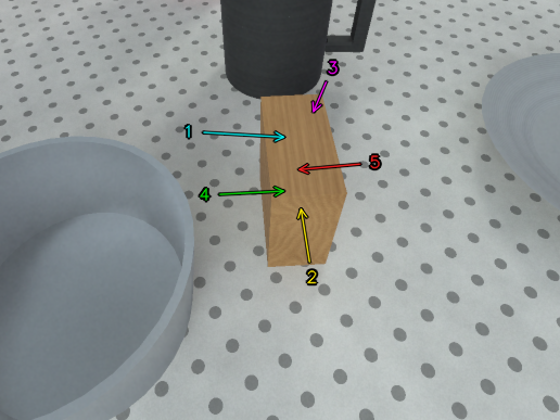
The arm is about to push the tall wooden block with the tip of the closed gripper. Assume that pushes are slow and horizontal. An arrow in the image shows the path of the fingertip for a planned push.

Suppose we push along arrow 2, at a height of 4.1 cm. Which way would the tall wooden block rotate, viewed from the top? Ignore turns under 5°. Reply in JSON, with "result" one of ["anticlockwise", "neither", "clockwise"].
{"result": "neither"}
